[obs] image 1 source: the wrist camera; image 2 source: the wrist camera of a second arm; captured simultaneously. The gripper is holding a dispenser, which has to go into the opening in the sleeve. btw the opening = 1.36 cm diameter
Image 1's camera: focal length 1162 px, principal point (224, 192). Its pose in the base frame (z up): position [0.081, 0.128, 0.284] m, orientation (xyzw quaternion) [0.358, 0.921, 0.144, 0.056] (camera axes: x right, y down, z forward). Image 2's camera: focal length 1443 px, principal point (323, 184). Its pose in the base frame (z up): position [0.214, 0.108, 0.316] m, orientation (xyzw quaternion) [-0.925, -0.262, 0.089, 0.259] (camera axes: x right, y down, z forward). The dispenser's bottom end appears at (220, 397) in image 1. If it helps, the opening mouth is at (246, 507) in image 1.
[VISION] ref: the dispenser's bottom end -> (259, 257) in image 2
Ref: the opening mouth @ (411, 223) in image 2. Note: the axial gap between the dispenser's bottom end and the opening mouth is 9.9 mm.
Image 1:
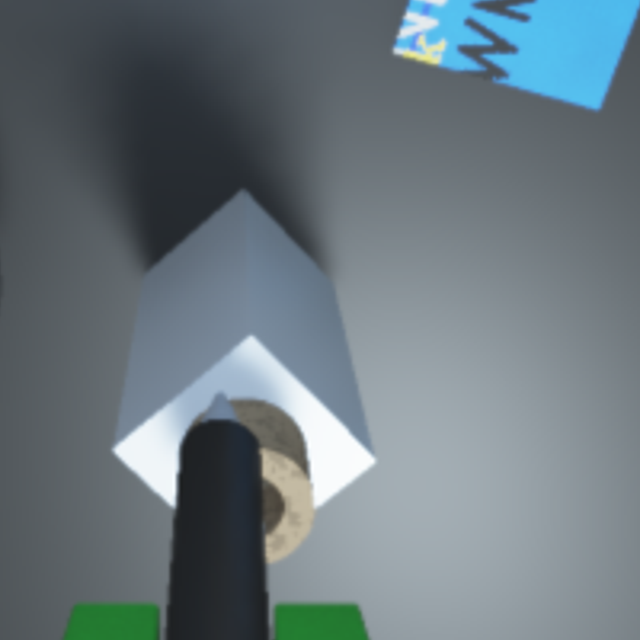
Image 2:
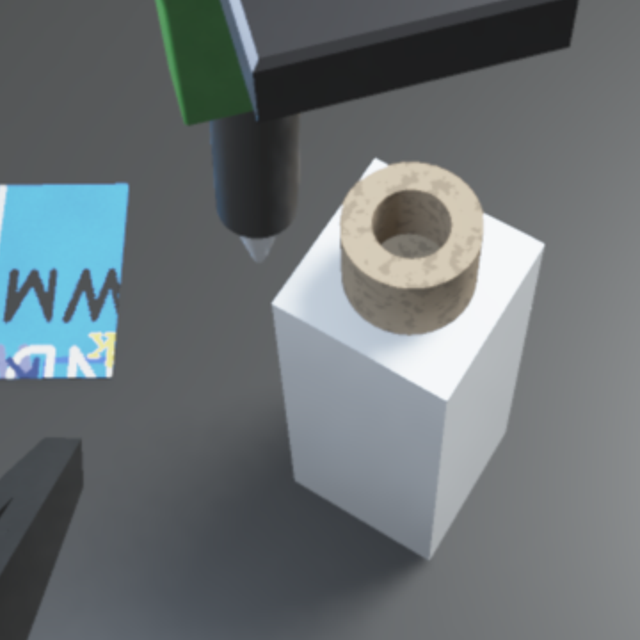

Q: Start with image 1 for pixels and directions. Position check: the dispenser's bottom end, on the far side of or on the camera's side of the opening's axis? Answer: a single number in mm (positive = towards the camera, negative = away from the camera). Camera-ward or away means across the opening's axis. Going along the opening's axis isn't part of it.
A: 26.9

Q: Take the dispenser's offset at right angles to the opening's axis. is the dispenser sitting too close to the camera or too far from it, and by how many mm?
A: too close to the camera, 26.9 mm

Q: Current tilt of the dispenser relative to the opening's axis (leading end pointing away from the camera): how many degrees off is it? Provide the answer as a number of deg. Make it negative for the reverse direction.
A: -2.9

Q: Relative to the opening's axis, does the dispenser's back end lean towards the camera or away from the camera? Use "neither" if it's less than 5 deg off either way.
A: neither

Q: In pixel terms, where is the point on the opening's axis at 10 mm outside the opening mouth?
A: (247, 541)

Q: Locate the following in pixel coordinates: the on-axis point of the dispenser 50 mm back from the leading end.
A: (217, 612)

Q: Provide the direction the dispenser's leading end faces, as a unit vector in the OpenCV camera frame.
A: [0.00, -0.35, 0.94]

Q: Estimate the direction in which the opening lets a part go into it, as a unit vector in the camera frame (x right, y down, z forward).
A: [0.00, -0.31, 0.95]

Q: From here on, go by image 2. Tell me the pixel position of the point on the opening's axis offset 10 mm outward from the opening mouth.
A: (413, 192)

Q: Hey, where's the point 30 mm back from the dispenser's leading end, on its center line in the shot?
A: (255, 152)

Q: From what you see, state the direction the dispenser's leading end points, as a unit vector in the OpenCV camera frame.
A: [-0.02, 0.53, 0.85]

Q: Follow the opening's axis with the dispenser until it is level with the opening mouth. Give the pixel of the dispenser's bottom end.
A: (263, 286)

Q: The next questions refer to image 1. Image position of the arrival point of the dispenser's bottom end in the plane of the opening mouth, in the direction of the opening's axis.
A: (220, 369)
